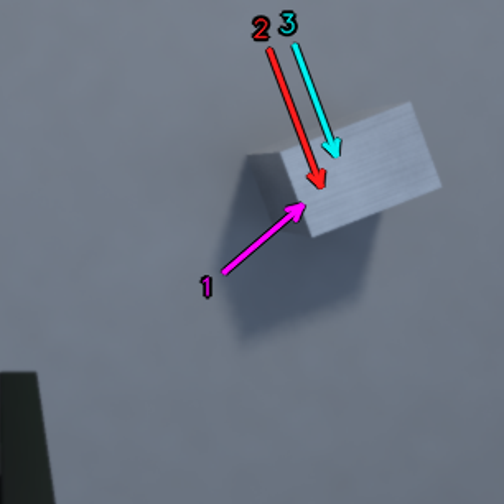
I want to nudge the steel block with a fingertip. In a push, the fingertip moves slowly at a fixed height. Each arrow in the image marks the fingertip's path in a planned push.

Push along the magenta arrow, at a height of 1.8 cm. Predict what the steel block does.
It slides along with almost no turn.
